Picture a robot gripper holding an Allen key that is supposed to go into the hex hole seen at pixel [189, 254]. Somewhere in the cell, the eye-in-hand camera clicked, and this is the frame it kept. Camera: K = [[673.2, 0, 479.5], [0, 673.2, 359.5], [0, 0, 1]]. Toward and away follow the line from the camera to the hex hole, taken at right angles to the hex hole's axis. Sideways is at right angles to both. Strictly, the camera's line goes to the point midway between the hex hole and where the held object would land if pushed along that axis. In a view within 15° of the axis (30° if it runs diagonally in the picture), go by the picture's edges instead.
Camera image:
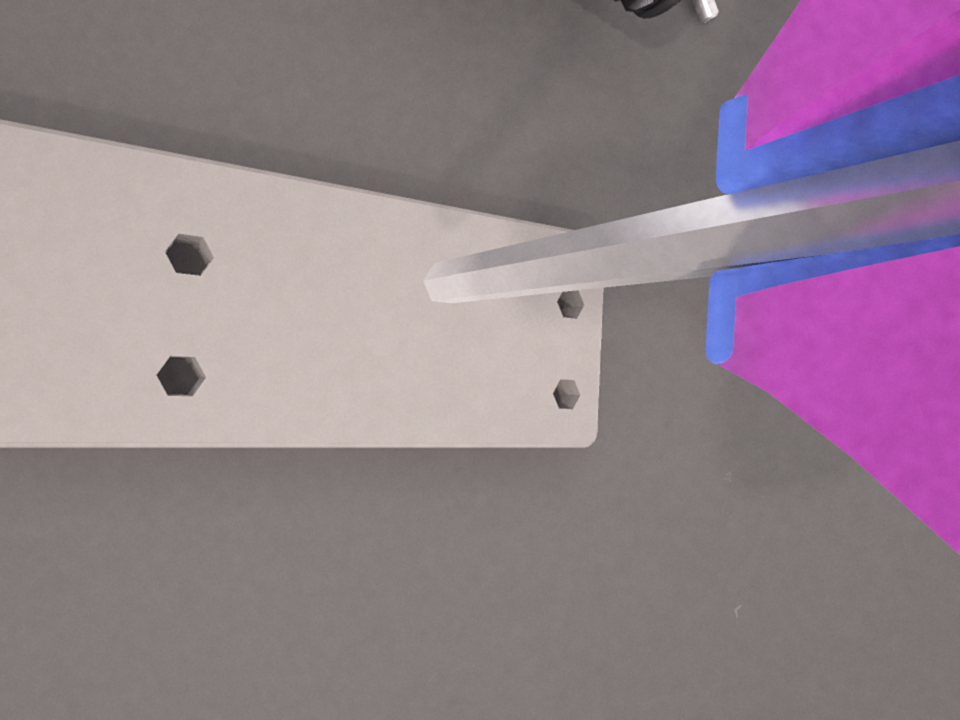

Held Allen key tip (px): (441, 283)
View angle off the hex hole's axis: 10°
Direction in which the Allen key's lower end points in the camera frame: [-0.48, -0.03, 0.88]
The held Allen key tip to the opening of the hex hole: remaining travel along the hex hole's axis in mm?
Hard to tell when looking along the axis: about 18 to 29 mm. A side view would help.
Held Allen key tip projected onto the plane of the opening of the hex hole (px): (386, 297)
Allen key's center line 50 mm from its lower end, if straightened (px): (744, 207)
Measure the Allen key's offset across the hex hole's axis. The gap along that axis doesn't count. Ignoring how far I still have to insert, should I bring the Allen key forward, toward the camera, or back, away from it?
I should bring it forward.
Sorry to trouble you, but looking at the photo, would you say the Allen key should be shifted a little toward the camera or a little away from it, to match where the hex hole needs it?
toward
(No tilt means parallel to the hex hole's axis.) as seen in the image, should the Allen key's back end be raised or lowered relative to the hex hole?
it should be raised.
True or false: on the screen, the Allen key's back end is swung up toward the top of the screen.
False
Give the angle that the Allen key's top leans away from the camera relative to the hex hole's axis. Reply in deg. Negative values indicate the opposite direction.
-1
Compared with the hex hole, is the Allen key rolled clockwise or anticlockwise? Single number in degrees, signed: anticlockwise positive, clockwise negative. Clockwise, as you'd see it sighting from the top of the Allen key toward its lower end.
0
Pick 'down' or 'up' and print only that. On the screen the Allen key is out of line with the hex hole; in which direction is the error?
down
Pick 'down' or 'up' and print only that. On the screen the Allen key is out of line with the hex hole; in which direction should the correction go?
up
